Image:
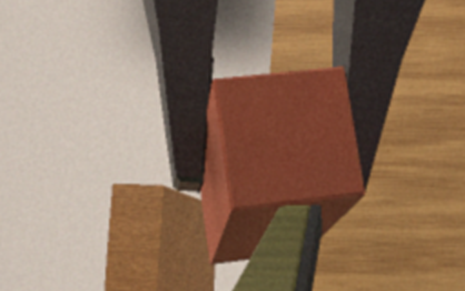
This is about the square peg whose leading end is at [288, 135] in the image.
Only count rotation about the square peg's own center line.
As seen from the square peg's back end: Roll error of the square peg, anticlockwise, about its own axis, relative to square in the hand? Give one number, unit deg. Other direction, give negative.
-12
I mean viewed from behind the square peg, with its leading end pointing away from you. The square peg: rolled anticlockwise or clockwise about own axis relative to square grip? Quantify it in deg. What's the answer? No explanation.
clockwise, 12 degrees
